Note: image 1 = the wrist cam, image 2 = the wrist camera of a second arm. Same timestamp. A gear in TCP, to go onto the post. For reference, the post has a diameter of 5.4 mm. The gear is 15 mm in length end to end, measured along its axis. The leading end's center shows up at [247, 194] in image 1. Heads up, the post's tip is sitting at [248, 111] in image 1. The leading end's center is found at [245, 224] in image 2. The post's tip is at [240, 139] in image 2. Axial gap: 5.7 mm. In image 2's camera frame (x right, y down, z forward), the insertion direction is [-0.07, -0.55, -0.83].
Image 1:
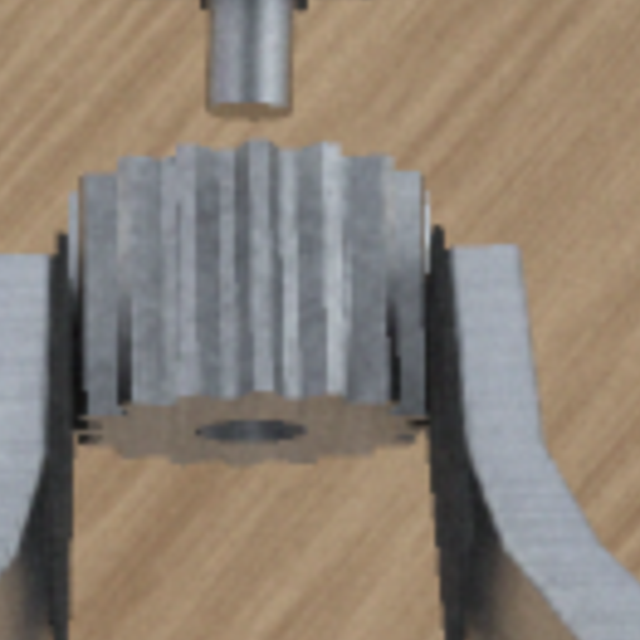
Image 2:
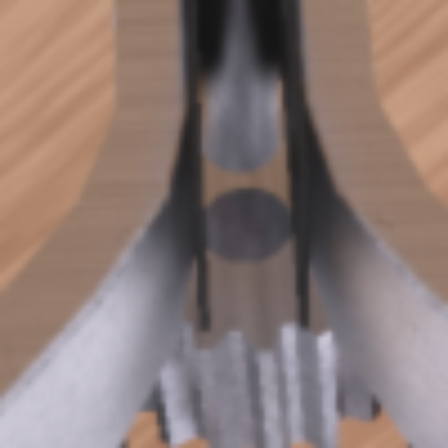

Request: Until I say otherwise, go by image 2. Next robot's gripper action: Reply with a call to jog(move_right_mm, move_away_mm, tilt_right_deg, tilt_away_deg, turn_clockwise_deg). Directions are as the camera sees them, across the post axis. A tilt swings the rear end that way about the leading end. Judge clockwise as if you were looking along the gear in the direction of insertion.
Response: jog(-0.3, 3.3, -3, 6, 0)
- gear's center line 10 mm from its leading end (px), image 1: [250, 356]
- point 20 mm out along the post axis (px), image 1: [237, 436]
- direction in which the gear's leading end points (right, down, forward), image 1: [0.00, -0.98, 0.20]
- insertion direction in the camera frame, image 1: [0.04, -0.99, 0.09]
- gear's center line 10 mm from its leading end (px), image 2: [254, 308]
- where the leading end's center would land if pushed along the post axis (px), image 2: [245, 180]
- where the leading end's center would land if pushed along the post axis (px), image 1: [250, 99]
